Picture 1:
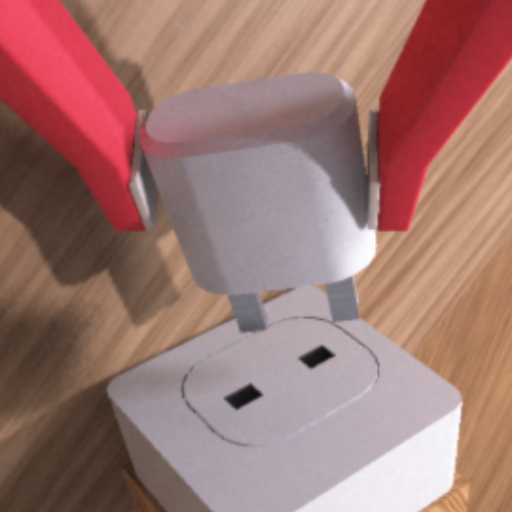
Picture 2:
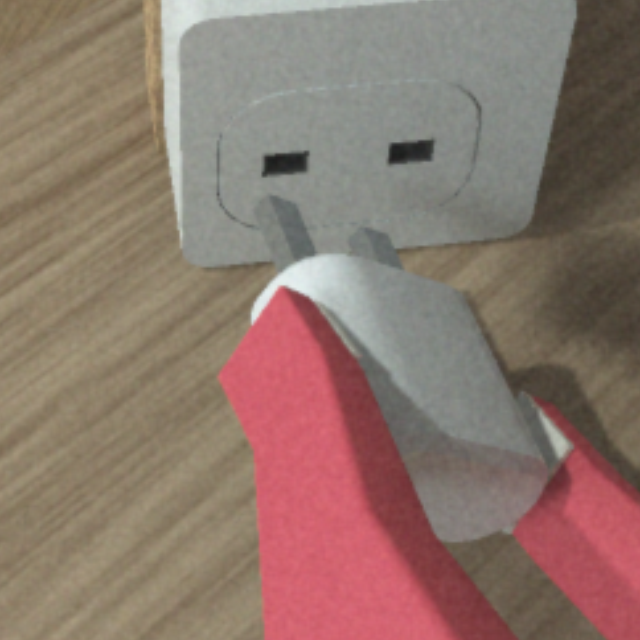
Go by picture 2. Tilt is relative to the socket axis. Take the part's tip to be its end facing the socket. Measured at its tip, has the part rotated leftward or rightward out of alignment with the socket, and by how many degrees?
Leftward, 8°
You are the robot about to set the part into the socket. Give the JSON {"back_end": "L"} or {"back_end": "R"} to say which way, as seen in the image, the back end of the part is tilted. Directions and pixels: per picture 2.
{"back_end": "R"}
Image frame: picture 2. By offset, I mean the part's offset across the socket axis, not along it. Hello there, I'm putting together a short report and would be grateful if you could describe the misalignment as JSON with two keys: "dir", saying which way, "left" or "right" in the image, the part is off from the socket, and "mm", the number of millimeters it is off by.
{"dir": "left", "mm": 7}
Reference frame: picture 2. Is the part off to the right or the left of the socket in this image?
The left
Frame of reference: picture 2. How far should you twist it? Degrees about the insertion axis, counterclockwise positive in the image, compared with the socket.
+39
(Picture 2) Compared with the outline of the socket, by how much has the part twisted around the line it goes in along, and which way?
Clockwise, 39°.
